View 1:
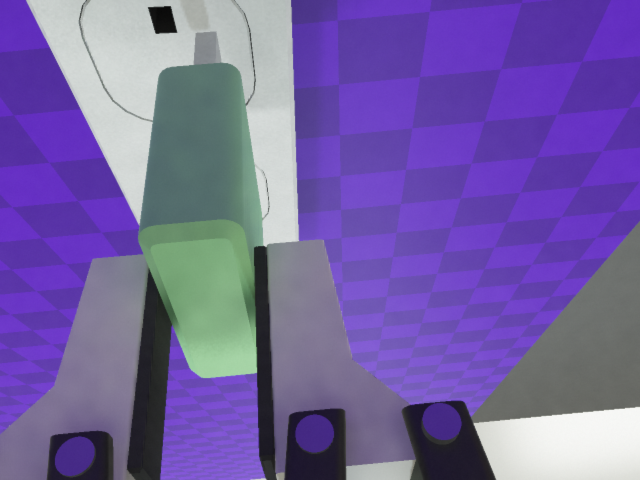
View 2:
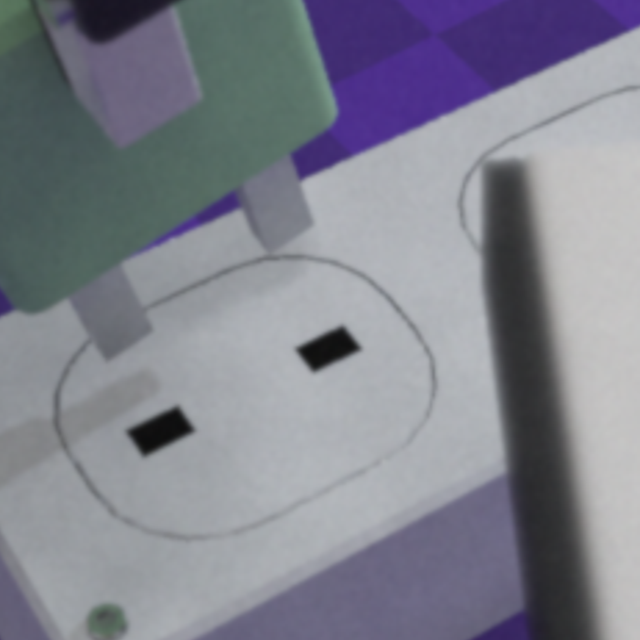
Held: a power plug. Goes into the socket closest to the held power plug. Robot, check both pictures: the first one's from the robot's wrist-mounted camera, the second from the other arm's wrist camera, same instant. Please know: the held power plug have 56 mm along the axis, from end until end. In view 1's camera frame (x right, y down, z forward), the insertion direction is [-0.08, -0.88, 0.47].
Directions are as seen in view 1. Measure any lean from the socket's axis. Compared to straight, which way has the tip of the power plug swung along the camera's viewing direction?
Away from the camera
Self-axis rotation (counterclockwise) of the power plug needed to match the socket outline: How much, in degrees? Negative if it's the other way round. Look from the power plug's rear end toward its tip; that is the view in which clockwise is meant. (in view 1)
-1
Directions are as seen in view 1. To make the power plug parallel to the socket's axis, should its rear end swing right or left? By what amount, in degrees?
2° right
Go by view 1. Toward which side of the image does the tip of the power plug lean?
Right
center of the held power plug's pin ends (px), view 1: (217, 91)
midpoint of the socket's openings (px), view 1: (173, 60)
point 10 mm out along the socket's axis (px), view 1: (172, 96)
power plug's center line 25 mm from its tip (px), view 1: (216, 173)
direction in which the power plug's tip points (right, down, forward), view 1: [-0.09, -0.76, 0.64]
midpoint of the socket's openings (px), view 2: (246, 389)
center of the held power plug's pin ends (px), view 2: (204, 284)
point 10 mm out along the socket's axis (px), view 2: (241, 333)
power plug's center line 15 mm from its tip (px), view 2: (170, 206)
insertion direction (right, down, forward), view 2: [0.00, 0.69, 0.72]
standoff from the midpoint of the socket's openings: 9.0 mm
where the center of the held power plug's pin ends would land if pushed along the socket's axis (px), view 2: (210, 334)
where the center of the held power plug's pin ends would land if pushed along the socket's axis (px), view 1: (217, 59)
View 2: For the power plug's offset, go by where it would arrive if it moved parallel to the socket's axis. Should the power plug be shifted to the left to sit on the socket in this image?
No
